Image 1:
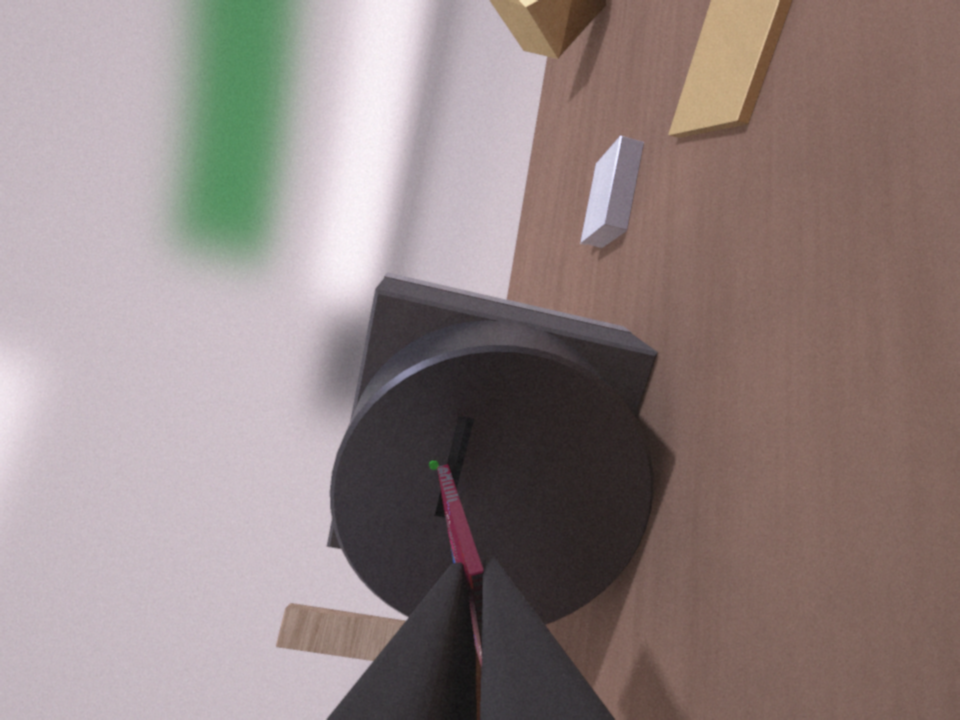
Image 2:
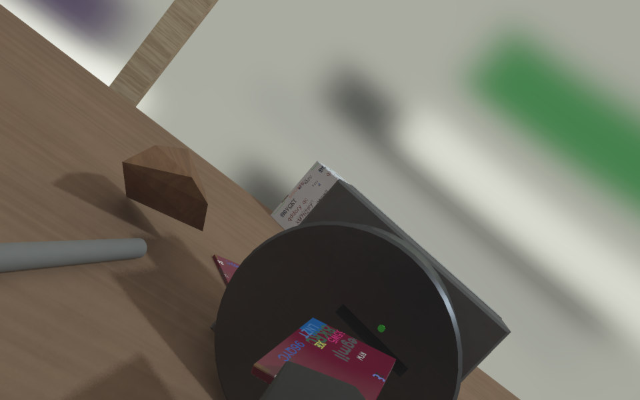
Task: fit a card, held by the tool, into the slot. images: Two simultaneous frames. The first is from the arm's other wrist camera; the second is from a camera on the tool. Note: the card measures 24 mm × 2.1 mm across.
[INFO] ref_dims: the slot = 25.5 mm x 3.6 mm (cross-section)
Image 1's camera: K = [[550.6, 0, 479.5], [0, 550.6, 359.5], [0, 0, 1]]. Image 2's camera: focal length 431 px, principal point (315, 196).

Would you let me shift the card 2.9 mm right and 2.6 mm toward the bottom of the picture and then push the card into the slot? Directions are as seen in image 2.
No. Tilt the card's rear end 7° right and 7° toward the top of the picture, pivoting on its leading end. Twist it 21° clockwise, as seen from its rear end. Then make that move, and slide it straight in.
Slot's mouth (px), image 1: (453, 468)
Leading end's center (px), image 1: (450, 515)
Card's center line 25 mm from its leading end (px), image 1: (476, 603)
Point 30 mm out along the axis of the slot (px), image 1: (456, 548)
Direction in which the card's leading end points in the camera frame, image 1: [-0.22, -0.31, 0.93]
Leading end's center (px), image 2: (351, 340)
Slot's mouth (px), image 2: (370, 339)
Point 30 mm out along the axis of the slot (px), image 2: (350, 371)
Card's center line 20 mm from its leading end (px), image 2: (324, 372)
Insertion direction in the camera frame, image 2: [0.27, 0.08, 0.96]
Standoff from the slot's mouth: 13.4 mm
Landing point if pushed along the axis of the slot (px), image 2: (360, 329)
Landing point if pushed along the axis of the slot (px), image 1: (450, 483)
